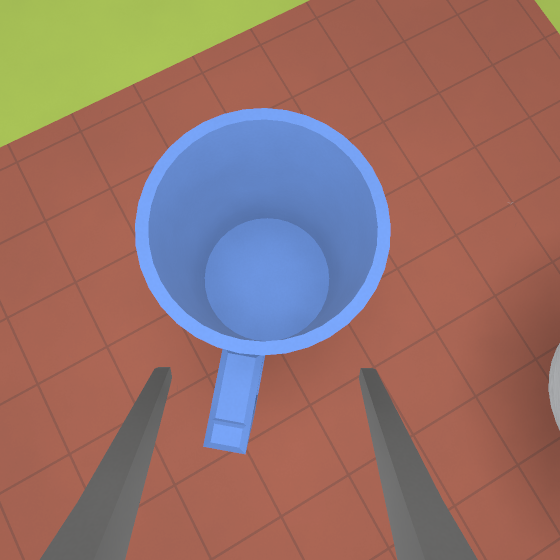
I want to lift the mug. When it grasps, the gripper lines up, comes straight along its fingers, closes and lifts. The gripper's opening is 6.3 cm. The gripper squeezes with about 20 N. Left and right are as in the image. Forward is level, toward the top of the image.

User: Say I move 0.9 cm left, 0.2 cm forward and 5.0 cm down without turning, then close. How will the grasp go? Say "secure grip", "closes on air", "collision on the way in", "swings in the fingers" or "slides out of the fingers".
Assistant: secure grip

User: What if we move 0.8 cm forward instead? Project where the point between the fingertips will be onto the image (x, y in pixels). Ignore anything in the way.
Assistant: (264, 347)

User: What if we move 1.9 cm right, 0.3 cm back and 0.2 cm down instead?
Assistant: (322, 380)

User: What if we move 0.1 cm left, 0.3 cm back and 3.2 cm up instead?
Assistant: (258, 395)

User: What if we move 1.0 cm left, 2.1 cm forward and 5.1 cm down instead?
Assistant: (247, 318)

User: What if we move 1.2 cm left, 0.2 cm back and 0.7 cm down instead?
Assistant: (231, 375)
